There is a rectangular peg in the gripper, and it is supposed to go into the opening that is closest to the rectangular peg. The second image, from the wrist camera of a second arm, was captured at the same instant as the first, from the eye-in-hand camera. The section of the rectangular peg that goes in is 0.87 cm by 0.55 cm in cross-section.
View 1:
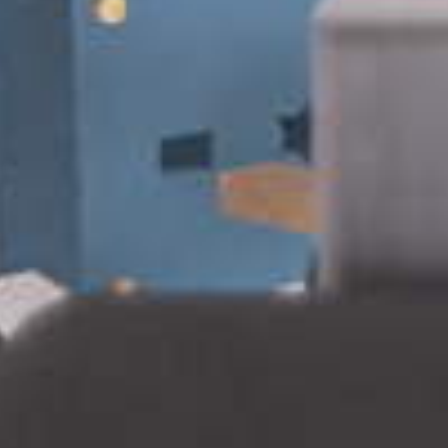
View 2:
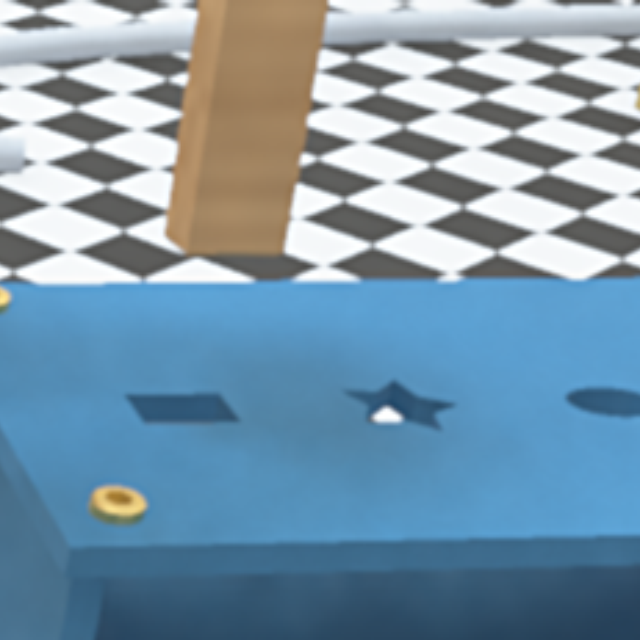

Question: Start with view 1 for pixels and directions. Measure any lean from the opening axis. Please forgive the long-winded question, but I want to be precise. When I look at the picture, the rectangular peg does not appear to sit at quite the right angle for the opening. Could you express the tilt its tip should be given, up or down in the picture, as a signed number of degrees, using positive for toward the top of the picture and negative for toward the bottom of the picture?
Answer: +6°
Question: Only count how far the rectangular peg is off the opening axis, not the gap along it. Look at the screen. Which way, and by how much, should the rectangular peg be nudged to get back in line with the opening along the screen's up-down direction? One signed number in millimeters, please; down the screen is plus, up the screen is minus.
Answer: -1 mm
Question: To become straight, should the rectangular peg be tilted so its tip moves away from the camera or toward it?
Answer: It should be tilted so its tip moves toward the camera.
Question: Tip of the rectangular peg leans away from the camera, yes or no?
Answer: Yes
